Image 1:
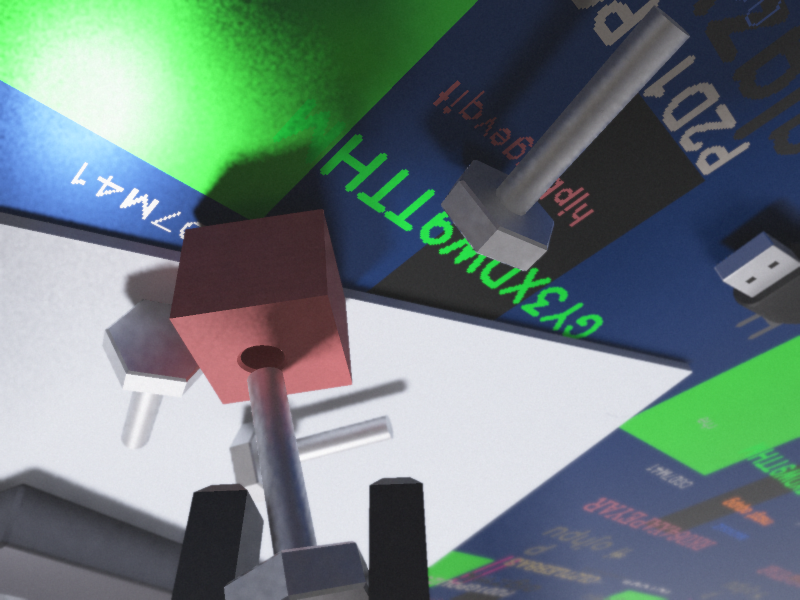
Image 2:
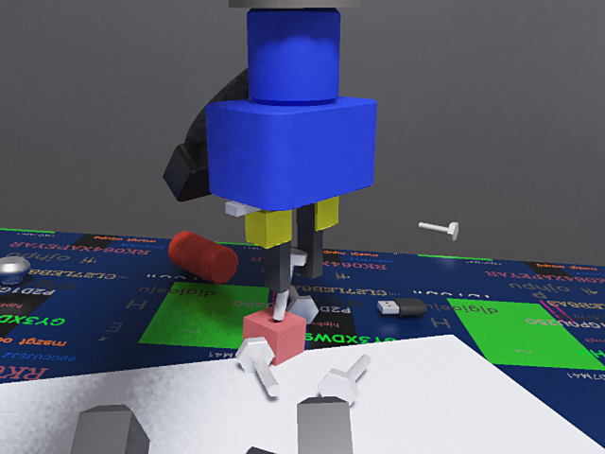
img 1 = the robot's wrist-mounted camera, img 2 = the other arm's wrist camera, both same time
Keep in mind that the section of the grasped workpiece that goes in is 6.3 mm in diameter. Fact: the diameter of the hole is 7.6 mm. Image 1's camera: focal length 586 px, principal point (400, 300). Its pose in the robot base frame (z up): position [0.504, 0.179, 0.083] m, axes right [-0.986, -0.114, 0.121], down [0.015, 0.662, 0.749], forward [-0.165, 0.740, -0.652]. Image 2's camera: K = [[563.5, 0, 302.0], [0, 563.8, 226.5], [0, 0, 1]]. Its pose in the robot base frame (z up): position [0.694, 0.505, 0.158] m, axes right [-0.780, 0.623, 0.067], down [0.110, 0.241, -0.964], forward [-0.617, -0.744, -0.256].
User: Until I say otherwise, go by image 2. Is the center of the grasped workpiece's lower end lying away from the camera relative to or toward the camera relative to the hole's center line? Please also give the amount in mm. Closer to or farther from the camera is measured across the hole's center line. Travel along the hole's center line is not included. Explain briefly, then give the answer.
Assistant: Image 2: tip at (278, 318), hole at (274, 319)
Image 1: tip at (265, 378), hole at (262, 360)
Let g be the gap along the axis, d the offset away from image 2's camera, and s the offset to the right in image 2
s ≈ 2.0 mm
In image 2 it looks 0.9 mm out along the axis: 0.91 g + 0.41 d = 0.9
In image 1 it looks 3.1 mm out along the axis: 0.81 g - 0.49 d + 0.32 s = 3.1
Solving: g = 1.9 mm, d = -1.9 mm
Answer: 1.9 mm toward

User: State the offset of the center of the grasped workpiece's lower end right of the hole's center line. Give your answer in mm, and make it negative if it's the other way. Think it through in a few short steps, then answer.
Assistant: Tip at (278, 318), hole at (274, 319)
Gap along the axis ≈ 1.9 mm
Pushed straight in, it lands at (278, 321)
Its miss has a component of 3.4 px right
Scale that way ≈ 1.73 px/mm
Offset = 3.4 / 1.73 = 2.0 mm
Answer: 2.0

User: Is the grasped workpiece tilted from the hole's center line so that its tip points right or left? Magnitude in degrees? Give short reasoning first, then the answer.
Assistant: Tip at (278, 318)
30 mm back along its center line: (287, 267)
If it were straight, that would be at (281, 268)
The difference has a component of 6.4 px right
At about 1.77 px/mm, that's 6.4 / 1.77 = 3.6 mm
Its rear end leans asin(3.6 / 30) = 7° that way, so its tip points left
Answer: 7 deg left

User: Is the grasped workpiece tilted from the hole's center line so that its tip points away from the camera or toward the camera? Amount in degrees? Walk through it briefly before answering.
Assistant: Tip at (278, 318)
30 mm back along its center line: (287, 267)
If it were straight, that would be at (281, 268)
The difference has a component of 2.1 px away from the camera
At about 0.58 px/mm, that's 2.1 / 0.58 = 3.6 mm
Its rear end leans asin(3.6 / 30) = 7° that way, so its tip points toward the camera
Answer: 7 deg toward

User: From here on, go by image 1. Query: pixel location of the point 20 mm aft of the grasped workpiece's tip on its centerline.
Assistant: (283, 481)

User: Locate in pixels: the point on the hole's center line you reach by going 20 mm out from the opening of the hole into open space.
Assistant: (258, 466)

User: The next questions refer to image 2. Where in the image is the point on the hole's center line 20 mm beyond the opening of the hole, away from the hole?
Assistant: (276, 287)

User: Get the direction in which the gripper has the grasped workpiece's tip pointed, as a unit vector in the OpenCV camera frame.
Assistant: [-0.18, 0.97, 0.14]

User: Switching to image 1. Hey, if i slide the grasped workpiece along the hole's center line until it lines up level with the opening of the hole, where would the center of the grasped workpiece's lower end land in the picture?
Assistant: (265, 369)

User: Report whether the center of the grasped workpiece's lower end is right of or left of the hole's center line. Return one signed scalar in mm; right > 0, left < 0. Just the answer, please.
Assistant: 0.6
